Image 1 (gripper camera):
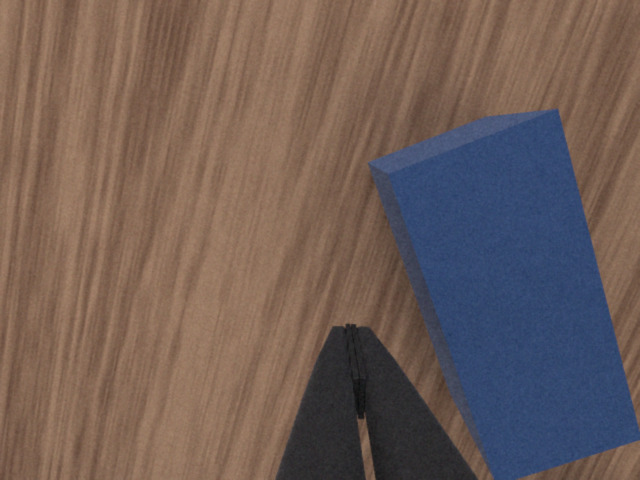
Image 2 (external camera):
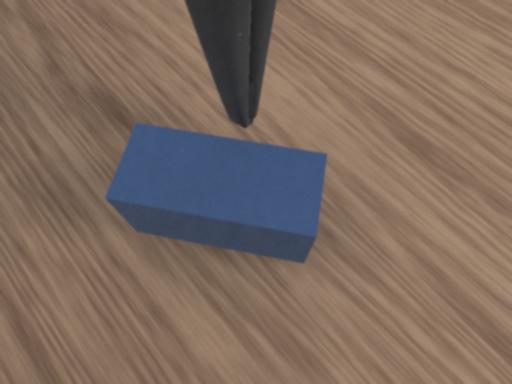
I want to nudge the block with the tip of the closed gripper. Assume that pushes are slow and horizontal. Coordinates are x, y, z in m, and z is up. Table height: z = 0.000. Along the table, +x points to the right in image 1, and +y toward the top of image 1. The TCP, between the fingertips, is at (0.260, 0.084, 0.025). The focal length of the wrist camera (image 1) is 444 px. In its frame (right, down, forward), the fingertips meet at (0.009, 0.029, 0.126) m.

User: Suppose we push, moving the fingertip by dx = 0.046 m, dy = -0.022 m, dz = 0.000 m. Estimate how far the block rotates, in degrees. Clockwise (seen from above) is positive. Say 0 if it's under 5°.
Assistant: -22
